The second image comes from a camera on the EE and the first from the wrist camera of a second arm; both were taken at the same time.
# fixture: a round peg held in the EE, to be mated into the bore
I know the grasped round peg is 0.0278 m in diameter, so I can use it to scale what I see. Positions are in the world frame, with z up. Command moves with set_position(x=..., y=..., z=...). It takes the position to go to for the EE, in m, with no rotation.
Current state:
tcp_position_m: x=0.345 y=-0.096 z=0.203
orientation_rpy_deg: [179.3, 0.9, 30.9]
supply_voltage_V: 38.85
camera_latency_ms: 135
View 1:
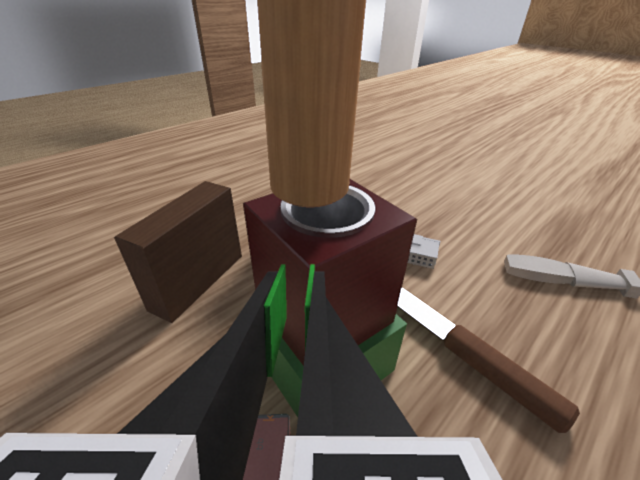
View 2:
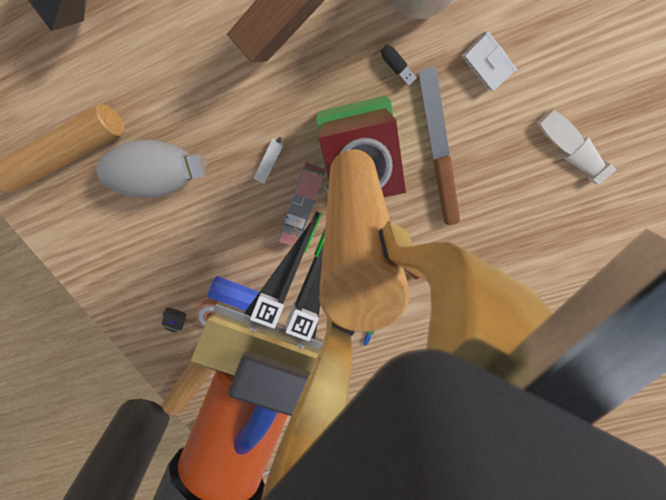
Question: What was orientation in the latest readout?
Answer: [179.3, 0.9, 30.9]
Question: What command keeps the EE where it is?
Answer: set_position(x=0.345, y=-0.096, z=0.203)
